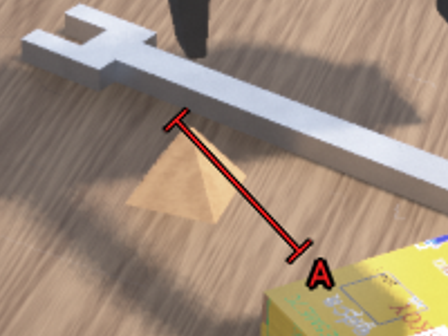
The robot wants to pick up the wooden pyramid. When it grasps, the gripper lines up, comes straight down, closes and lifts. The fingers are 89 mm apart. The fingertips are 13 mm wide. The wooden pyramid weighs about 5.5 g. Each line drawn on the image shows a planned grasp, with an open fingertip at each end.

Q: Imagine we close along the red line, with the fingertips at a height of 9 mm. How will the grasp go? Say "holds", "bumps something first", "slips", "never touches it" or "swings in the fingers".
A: slips
